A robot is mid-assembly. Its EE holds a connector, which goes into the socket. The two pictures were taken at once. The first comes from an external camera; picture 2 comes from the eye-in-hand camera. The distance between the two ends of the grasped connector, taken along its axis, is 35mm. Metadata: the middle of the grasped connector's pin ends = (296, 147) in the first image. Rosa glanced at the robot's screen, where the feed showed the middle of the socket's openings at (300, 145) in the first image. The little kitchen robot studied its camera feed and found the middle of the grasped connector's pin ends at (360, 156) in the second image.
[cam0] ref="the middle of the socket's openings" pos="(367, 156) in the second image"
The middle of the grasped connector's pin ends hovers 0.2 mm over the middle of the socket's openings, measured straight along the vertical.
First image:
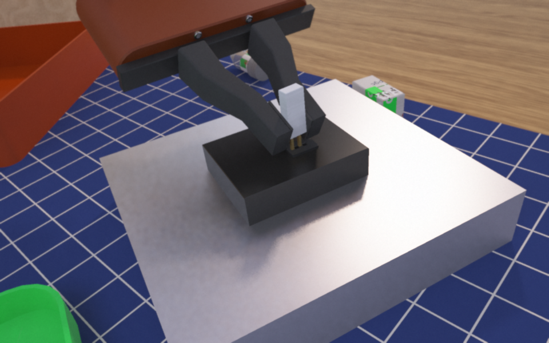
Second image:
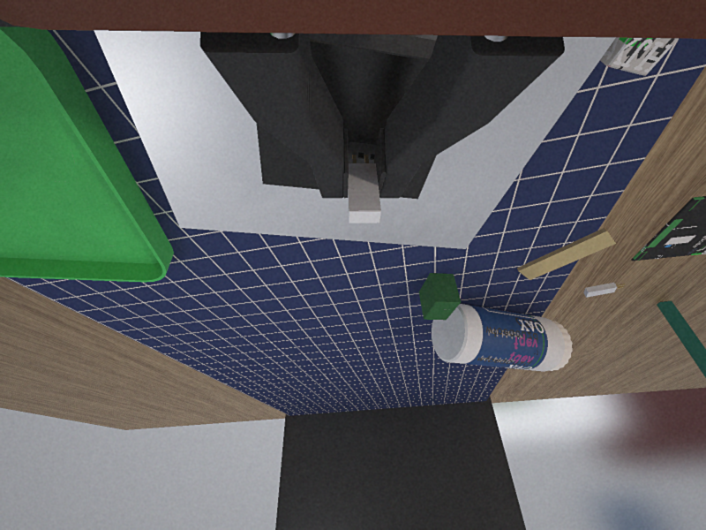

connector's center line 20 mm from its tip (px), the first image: (293, 115)
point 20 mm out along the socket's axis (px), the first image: (298, 113)
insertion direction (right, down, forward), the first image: [0.10, 0.80, 0.59]
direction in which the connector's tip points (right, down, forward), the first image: [0.10, 0.80, 0.59]
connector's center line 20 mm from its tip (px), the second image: (362, 188)
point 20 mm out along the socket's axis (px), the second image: (370, 188)
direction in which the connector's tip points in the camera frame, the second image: [-0.03, -0.81, 0.58]
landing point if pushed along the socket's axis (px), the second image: (360, 155)
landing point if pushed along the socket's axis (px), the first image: (296, 147)
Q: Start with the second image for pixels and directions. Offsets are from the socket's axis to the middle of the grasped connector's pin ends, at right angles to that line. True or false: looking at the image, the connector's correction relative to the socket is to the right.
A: True
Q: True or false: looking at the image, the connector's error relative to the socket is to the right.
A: False
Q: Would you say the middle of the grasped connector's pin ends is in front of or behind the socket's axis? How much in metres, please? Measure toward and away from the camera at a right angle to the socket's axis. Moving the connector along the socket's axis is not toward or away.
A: 0.0005 m in front
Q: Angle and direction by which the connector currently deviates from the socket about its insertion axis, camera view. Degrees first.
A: 7° counterclockwise
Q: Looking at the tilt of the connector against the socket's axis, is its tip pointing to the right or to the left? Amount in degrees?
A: 0°
